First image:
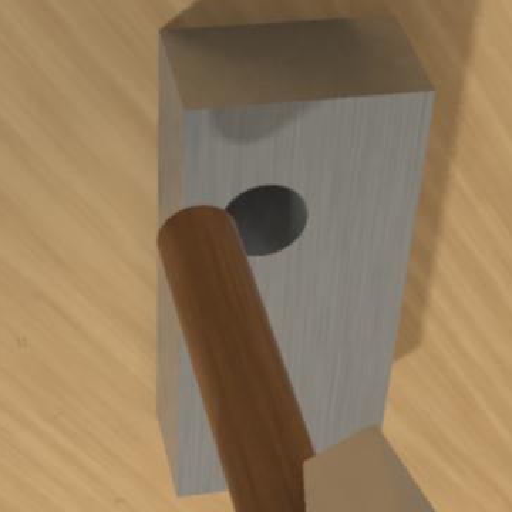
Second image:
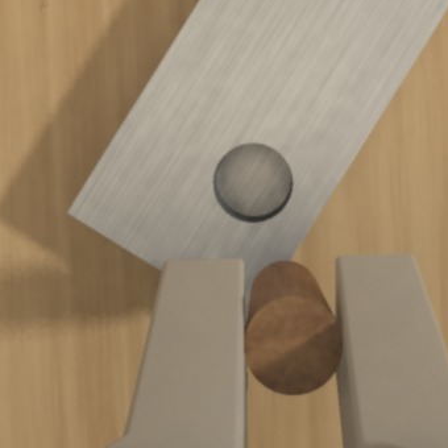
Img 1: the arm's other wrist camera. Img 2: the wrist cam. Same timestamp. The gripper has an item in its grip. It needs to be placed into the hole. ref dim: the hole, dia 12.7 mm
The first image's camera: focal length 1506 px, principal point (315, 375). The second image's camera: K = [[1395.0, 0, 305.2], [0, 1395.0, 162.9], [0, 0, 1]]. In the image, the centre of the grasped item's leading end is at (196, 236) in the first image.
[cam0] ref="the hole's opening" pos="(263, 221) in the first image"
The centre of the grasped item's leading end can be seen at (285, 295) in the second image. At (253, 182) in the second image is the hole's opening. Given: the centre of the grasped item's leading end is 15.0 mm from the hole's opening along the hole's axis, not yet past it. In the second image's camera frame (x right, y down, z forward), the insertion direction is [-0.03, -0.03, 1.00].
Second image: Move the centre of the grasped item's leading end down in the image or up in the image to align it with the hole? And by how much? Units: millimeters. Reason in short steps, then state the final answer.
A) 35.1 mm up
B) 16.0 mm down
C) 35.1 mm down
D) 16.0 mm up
Tip at (285, 295), hole at (253, 182)
Gap along the axis ≈ 15.0 mm
Pushed straight in, it lands at (283, 283)
Its miss has a component of 100.3 px down in the image
Scale that way ≈ 6.27 px/mm
Offset = 100.3 / 6.27 = 16.0 mm
Final answer: D
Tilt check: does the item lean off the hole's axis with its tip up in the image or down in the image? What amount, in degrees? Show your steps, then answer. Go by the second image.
Tip at (285, 295)
50 mm back along its center line: (291, 332)
If it were straight, that would be at (291, 350)
The difference has a component of 18.5 px up in the image
At about 8.82 px/mm, that's 18.5 / 8.82 = 2.1 mm
Its back end leans asin(2.1 / 50) = 2° that way, so its tip points down in the image
Final answer: 2 degrees down
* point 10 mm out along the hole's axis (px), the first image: (280, 267)
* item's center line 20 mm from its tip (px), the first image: (232, 348)
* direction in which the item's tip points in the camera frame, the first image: [-0.26, -0.71, 0.65]
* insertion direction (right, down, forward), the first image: [-0.24, -0.69, 0.68]
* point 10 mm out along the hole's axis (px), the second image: (252, 185)
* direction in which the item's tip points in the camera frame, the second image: [-0.03, 0.01, 1.00]
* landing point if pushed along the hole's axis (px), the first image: (175, 165)
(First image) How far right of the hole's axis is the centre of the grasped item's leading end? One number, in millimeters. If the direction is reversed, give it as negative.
-9.1
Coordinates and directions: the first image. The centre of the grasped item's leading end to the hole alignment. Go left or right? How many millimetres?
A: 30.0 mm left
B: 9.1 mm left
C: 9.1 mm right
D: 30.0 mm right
C
